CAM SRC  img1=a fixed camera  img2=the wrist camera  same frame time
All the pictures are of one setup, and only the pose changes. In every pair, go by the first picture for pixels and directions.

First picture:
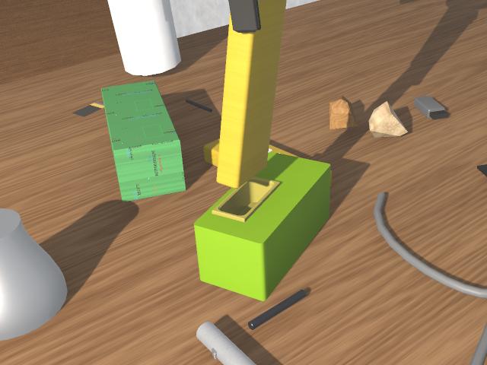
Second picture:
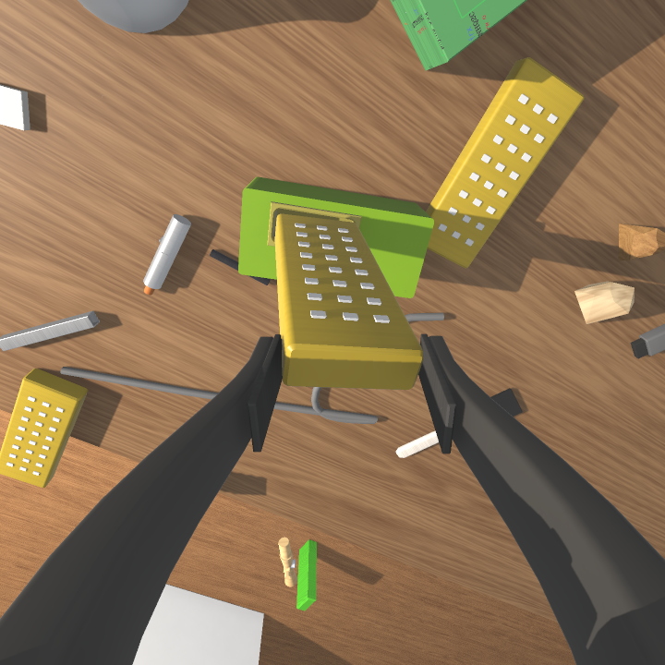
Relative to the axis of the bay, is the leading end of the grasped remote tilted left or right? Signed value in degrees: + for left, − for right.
8
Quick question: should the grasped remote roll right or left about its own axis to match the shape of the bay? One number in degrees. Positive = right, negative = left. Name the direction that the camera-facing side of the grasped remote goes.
0
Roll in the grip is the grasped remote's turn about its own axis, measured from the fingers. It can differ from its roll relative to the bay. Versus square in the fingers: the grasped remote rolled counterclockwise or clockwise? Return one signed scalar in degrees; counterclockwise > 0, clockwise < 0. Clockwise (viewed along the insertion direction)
-11
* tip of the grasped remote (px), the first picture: (242, 175)
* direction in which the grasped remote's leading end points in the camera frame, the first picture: [-0.09, 0.89, 0.45]
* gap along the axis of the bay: 15.1 mm

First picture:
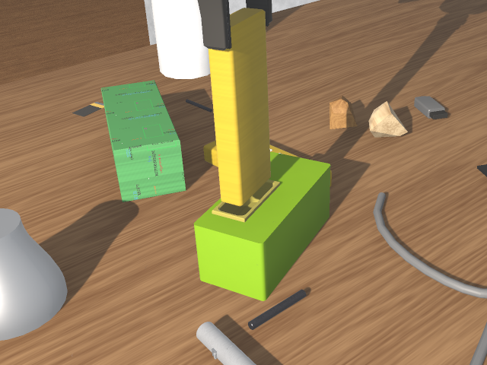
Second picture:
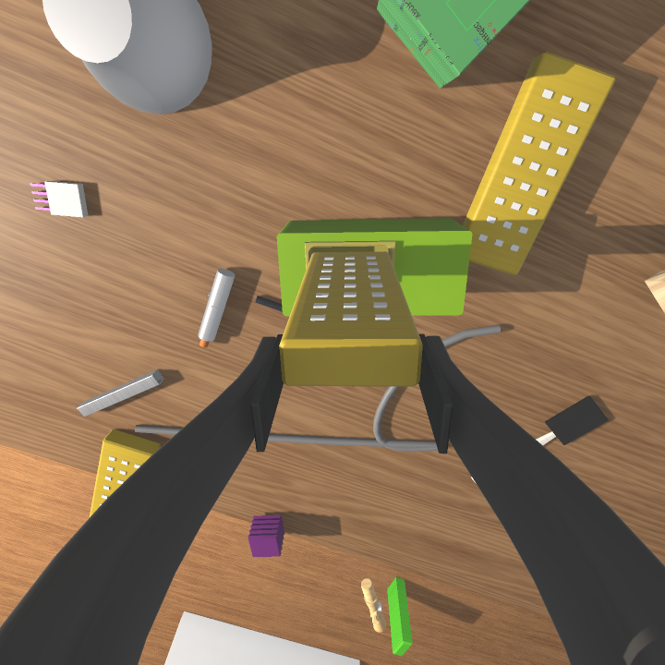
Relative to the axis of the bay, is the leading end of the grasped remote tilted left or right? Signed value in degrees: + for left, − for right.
0
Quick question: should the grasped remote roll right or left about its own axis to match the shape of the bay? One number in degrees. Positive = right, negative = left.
0
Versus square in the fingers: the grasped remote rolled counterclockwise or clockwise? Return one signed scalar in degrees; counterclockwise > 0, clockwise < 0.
0
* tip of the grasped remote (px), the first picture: (246, 189)
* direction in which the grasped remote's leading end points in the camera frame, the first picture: [0.05, 0.86, 0.50]
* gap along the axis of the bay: 5.0 mm

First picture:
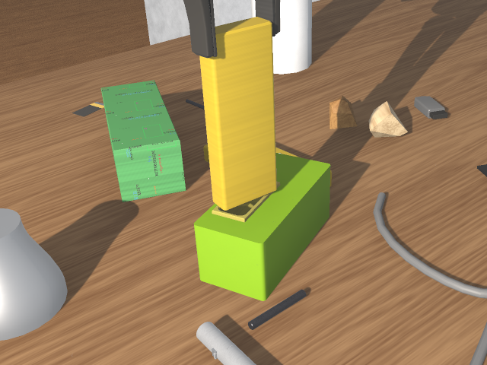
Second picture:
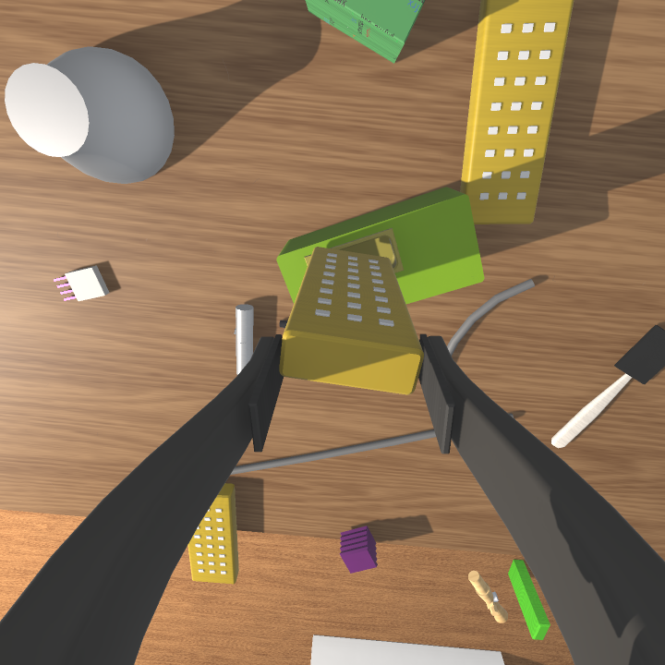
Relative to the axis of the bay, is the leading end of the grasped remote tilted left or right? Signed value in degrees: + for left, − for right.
0
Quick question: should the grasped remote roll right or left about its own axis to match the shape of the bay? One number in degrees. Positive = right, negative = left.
27
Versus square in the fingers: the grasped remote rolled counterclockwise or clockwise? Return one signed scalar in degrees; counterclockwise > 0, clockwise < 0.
-10
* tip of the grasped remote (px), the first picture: (245, 196)
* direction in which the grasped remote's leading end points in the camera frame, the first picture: [0.05, 0.86, 0.50]
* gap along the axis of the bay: 0.7 mm

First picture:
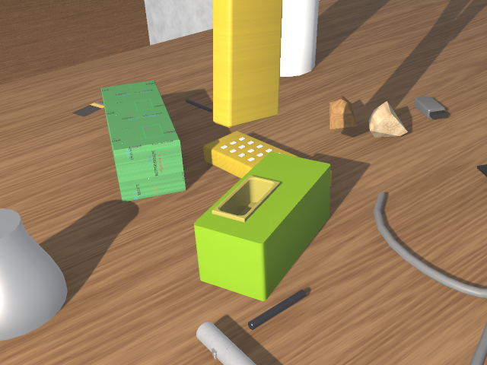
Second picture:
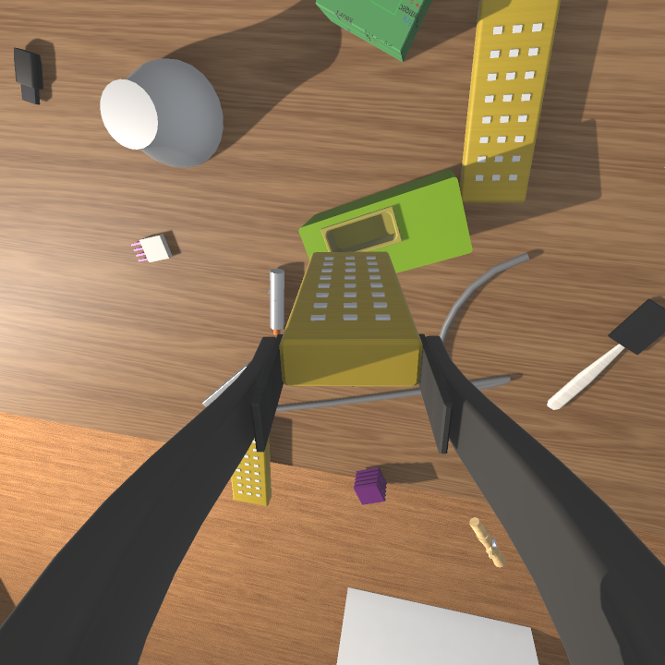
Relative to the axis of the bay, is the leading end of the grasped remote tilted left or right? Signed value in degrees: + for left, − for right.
4
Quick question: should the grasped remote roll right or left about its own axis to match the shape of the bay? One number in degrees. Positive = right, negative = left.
18
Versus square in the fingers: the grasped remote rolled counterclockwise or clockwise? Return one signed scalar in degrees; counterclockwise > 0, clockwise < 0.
0
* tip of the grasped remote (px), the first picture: (246, 119)
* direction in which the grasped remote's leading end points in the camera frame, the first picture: [-0.02, 0.92, 0.38]
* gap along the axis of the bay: 58.8 mm
